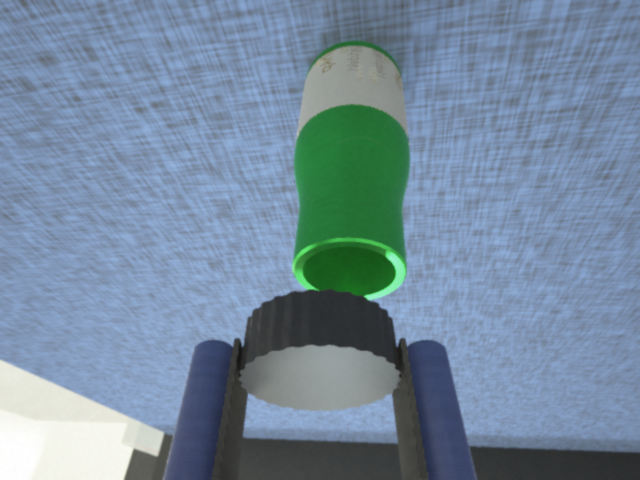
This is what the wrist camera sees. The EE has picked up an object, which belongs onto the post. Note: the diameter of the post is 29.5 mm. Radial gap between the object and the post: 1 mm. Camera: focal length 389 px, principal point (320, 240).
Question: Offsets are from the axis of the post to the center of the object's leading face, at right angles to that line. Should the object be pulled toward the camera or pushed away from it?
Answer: pulled
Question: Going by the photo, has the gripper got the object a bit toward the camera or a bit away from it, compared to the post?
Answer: A bit away from the camera, 3.9 mm.
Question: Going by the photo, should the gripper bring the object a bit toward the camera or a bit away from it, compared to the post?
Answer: A bit toward the camera, 3.9 mm.
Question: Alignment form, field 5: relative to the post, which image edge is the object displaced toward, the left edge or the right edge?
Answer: Left edge
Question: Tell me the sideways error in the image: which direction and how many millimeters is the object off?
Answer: Left, 6.6 mm
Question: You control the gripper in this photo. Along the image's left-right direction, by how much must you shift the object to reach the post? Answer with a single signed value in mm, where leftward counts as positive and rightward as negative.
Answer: -6.6 mm
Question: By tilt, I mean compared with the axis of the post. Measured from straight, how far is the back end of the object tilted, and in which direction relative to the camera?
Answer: 5°, toward the camera
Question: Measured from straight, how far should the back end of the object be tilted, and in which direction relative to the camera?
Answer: 5°, away from the camera
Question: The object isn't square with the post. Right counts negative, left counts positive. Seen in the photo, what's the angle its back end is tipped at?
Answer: -4°
